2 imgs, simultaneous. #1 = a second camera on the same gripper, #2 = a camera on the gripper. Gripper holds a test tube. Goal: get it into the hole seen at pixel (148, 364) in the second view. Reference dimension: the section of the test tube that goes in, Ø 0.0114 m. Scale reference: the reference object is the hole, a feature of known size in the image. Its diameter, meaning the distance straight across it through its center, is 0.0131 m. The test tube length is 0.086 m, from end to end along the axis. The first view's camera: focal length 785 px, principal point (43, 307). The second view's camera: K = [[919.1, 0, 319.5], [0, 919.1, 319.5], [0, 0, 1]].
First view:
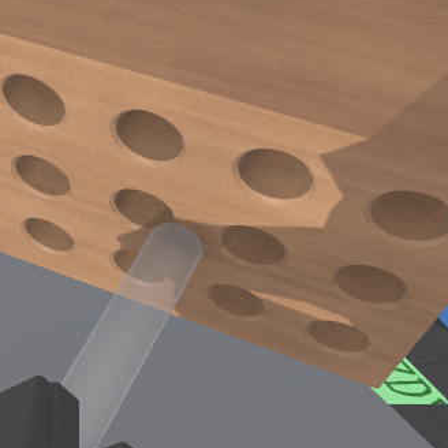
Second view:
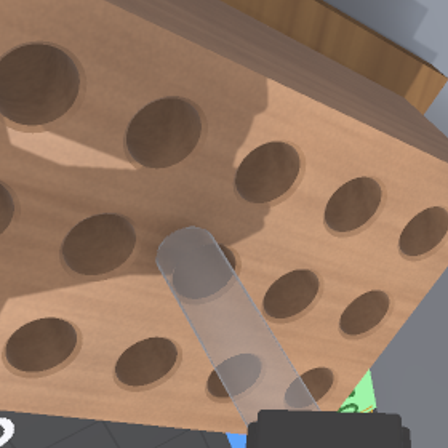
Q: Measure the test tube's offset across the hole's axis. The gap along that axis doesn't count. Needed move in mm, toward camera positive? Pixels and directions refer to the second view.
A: -24 mm
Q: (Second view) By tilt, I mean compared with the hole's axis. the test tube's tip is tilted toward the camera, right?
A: yes
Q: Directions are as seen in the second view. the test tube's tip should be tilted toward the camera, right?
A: no
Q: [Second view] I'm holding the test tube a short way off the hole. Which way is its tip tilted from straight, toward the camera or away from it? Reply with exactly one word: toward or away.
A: toward
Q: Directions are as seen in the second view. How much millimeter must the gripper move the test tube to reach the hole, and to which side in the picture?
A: 17 mm to the left
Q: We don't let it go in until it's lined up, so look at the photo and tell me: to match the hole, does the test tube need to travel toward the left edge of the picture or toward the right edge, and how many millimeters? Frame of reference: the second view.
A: Toward the left edge, 17 mm
